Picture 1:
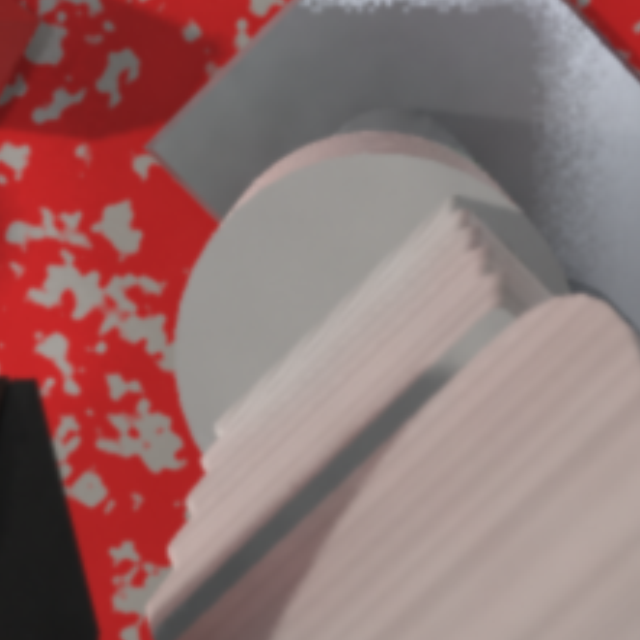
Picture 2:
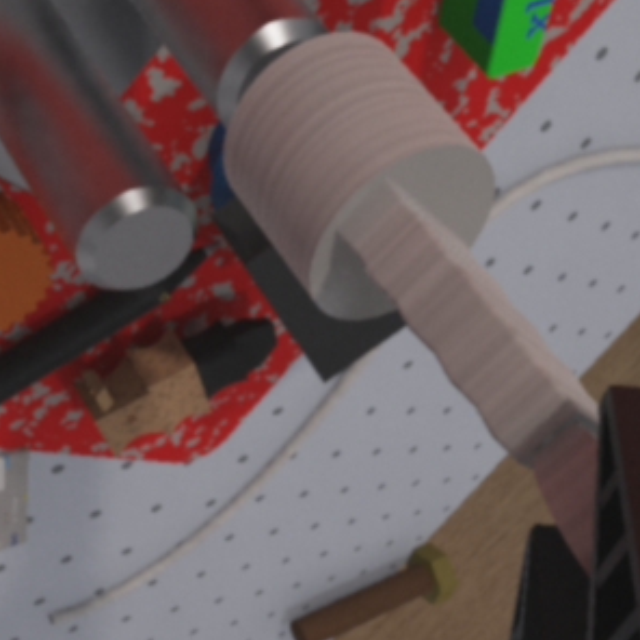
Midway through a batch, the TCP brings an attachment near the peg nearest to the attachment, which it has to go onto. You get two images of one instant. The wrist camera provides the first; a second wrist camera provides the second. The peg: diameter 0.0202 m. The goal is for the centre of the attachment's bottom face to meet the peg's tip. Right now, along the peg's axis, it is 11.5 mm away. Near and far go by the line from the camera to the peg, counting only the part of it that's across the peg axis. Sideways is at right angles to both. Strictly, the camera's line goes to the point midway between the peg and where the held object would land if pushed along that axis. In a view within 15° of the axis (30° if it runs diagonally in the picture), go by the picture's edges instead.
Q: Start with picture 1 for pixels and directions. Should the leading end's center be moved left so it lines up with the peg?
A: no

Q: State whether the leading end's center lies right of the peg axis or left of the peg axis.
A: left

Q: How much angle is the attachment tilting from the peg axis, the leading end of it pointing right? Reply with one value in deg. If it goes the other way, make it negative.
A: 0.3

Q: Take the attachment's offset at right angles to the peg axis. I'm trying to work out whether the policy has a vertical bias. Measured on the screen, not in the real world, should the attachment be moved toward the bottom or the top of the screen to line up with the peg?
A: Top

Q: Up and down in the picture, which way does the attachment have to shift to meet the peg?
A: Up

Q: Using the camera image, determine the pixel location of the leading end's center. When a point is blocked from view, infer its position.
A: (374, 298)

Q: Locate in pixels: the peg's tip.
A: (409, 250)

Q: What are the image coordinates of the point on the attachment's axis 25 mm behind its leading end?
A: (377, 363)

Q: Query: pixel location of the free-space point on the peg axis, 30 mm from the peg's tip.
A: (424, 311)

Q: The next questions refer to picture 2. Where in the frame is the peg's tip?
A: (286, 92)

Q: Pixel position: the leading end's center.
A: (314, 127)

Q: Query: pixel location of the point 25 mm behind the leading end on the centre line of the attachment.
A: (413, 249)

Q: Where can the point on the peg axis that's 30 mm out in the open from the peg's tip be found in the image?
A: (397, 230)

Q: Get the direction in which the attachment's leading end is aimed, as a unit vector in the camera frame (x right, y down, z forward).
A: [-0.53, -0.76, 0.36]

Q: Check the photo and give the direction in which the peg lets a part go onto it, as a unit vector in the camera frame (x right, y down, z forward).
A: [-0.53, -0.77, 0.36]

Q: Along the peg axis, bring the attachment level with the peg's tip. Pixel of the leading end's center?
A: (273, 75)

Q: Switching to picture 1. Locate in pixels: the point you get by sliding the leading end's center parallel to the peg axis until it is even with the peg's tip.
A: (372, 275)

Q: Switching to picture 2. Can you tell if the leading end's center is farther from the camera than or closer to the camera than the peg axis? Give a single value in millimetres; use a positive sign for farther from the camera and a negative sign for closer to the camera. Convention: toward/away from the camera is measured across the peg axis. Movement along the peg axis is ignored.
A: -4.1
